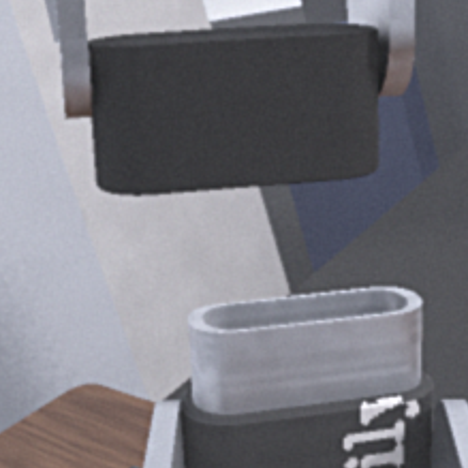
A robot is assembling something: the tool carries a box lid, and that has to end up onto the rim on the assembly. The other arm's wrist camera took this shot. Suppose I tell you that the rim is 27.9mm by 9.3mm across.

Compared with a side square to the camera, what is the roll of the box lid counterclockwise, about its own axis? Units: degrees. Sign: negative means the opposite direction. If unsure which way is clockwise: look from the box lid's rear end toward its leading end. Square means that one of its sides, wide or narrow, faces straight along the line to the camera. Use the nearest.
9
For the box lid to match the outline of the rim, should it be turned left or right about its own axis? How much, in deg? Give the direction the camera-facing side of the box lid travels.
right, 1 degree
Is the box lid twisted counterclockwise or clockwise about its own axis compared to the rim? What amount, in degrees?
clockwise, 1 degree
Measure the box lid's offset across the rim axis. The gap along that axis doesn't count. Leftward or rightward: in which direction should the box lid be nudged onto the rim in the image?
Rightward
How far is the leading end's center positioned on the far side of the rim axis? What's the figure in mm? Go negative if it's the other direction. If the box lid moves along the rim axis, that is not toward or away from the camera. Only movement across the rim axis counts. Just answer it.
-4.5
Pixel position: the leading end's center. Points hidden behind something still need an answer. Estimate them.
(238, 174)
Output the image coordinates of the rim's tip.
(306, 308)
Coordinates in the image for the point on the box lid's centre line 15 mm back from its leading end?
(233, 36)
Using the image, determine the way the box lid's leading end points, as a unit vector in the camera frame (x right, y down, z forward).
[0.03, 0.95, 0.31]
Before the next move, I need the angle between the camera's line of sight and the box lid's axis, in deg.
76 degrees
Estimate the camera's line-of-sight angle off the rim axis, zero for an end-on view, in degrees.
69 degrees
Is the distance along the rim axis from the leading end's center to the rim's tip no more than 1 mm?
no
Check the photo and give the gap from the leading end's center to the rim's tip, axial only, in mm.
17.5 mm
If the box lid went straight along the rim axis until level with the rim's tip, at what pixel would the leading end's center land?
(244, 325)
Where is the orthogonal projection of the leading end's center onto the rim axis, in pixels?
(303, 163)
